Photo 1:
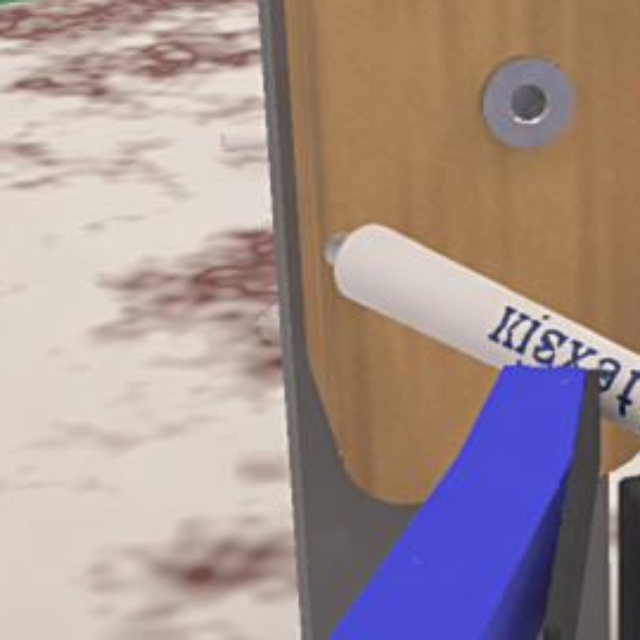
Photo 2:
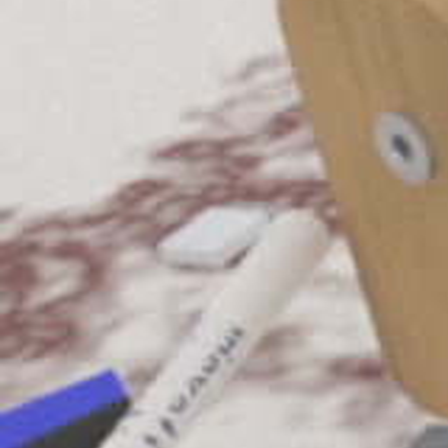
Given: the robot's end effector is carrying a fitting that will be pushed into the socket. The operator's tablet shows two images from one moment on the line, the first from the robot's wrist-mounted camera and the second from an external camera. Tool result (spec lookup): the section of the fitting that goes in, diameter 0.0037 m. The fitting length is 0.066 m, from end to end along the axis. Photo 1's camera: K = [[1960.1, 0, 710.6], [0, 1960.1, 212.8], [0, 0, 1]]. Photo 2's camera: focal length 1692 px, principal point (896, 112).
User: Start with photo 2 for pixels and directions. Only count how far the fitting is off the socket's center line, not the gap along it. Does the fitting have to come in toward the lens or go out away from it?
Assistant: in
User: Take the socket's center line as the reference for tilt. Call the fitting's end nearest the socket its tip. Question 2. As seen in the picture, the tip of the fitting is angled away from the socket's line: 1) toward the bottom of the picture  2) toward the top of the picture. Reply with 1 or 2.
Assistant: 2
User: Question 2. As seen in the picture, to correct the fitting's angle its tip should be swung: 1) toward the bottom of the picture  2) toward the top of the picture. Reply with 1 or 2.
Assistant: 1
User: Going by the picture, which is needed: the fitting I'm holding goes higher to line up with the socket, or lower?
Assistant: higher
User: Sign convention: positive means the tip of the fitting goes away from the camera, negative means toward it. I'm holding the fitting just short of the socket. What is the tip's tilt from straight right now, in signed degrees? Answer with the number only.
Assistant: 24
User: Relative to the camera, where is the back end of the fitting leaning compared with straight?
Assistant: Toward the camera
